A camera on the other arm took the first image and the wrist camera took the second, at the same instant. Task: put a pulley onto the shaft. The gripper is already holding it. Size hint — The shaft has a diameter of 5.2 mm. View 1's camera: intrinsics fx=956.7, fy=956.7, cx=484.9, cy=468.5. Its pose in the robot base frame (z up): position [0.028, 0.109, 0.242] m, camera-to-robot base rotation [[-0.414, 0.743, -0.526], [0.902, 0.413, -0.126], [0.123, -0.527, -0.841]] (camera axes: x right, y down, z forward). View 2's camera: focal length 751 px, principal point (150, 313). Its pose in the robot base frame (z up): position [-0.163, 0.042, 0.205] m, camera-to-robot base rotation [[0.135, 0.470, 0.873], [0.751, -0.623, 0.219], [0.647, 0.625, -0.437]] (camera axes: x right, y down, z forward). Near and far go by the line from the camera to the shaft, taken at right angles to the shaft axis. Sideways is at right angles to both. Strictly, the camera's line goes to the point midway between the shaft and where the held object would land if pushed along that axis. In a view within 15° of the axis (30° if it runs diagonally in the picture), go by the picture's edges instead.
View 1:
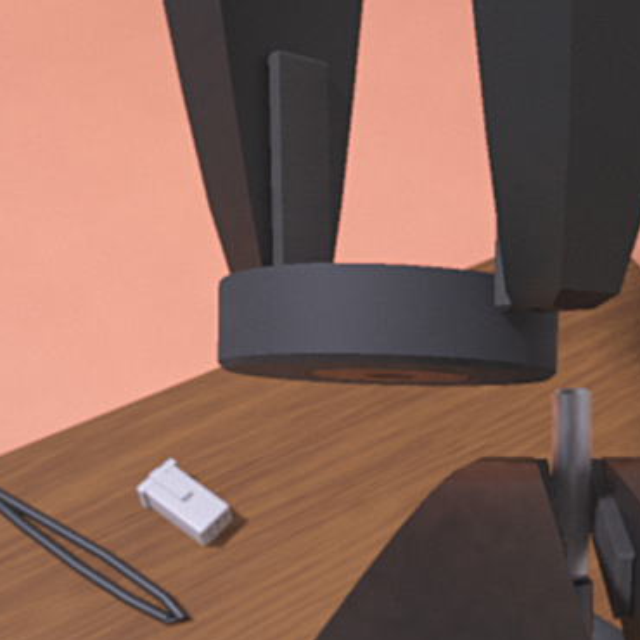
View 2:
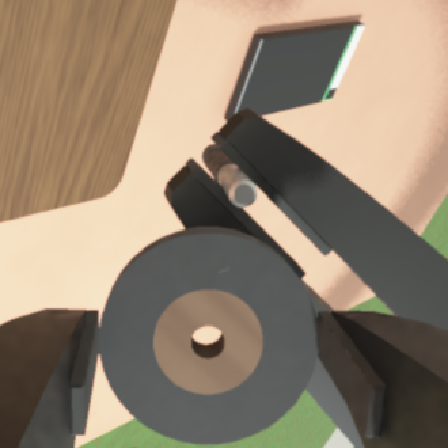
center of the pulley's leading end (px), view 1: (390, 376)
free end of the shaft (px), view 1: (572, 388)
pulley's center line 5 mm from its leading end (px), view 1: (390, 333)
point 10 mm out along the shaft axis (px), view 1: (572, 311)
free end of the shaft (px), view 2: (243, 194)
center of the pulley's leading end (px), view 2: (206, 328)
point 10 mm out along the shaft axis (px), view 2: (251, 203)
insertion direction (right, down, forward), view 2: [0.00, -0.31, 0.95]
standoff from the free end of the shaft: 1.7 mm
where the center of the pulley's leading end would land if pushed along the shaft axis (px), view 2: (205, 325)
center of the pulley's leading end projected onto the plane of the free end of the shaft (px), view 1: (390, 390)
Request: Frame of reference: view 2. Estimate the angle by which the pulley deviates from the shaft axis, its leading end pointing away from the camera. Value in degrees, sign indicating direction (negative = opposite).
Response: +5
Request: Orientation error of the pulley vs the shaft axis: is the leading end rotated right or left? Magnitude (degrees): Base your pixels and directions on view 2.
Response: 1° right
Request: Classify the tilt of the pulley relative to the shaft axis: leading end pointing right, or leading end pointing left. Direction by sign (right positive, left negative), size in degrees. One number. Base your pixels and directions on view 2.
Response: +1
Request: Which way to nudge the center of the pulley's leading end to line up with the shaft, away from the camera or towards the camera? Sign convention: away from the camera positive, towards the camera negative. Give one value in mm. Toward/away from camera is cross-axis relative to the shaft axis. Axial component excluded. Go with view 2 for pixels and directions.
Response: -20.9
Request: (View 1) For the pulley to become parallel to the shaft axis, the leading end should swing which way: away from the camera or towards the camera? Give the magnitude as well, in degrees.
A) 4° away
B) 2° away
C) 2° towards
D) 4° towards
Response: A
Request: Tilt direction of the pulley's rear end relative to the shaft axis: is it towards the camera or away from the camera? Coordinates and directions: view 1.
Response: away
